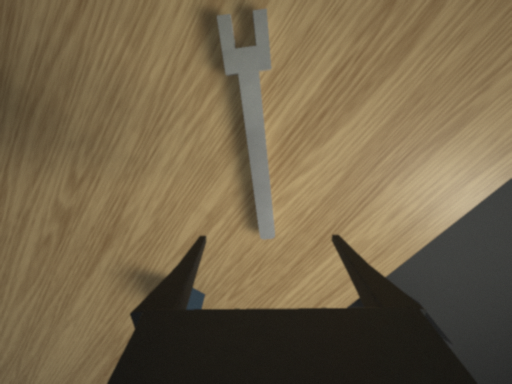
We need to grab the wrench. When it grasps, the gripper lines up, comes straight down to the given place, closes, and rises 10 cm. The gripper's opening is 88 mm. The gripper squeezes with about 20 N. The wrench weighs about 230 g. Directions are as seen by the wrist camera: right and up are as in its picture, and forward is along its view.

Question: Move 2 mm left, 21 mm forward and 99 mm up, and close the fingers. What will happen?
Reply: It's held firmly, and lifts cleanly.
